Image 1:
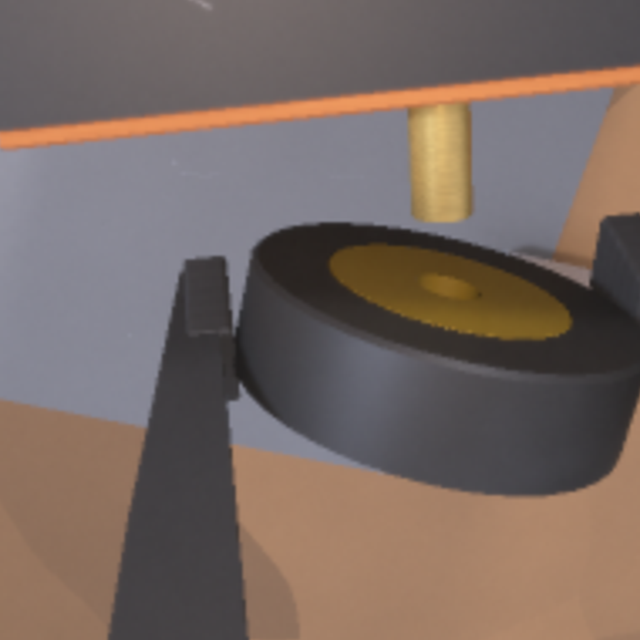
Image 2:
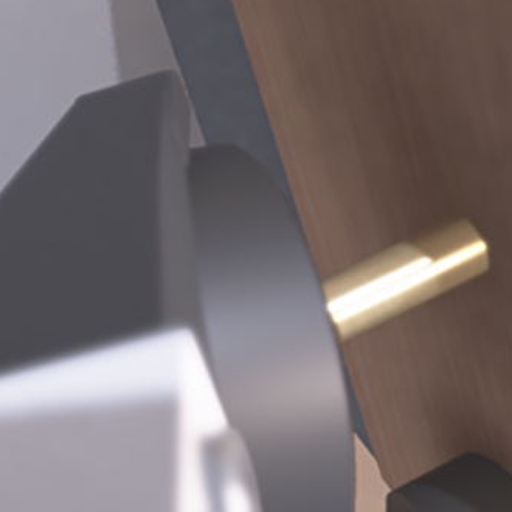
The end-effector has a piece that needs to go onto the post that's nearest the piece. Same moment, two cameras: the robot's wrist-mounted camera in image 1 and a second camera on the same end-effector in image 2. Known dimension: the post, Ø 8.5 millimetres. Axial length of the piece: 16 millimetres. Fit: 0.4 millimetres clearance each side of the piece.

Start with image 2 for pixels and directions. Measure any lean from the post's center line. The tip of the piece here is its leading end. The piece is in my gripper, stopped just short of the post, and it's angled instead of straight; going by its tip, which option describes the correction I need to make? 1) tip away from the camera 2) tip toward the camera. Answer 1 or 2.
2
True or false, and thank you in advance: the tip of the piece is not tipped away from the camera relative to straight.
False
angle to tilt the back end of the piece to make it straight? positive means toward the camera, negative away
-9.4°
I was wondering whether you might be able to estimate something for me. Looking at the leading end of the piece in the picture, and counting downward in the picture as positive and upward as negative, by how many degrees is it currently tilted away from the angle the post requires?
+12.7°
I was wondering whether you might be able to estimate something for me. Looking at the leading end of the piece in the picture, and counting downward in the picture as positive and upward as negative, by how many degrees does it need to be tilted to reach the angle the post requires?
-12.7°
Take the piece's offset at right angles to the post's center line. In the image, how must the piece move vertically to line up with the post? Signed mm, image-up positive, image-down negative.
+1.3 mm
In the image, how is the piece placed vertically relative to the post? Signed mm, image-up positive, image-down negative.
-1.3 mm
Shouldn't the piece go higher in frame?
Yes
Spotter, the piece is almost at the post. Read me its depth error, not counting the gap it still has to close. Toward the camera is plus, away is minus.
+1.5 mm
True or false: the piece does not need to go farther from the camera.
False
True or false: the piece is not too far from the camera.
True
